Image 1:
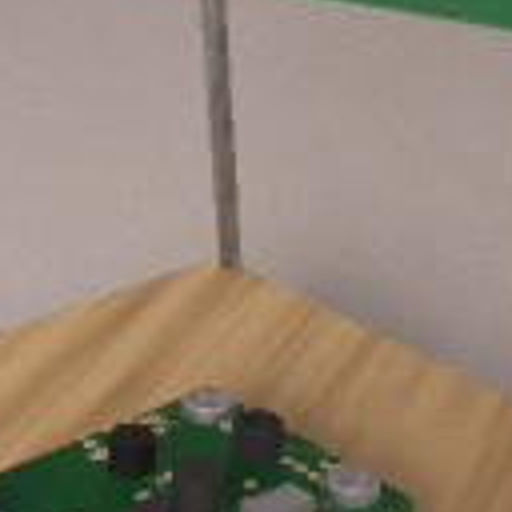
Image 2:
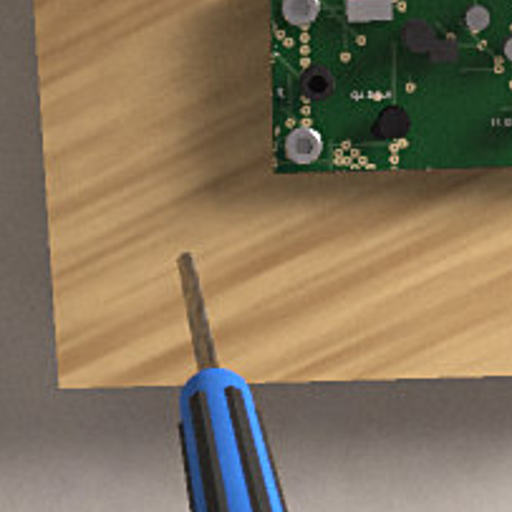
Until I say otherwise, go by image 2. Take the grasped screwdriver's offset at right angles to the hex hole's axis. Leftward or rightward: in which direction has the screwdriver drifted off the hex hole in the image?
Leftward
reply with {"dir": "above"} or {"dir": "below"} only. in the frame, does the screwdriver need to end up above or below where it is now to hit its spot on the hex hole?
{"dir": "above"}
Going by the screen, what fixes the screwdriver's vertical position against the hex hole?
Bring it higher
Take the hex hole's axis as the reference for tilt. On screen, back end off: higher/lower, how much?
Lower, 4°
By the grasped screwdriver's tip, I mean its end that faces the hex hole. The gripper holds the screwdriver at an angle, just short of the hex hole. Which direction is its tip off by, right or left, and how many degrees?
Left, 6 degrees
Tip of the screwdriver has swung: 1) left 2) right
1
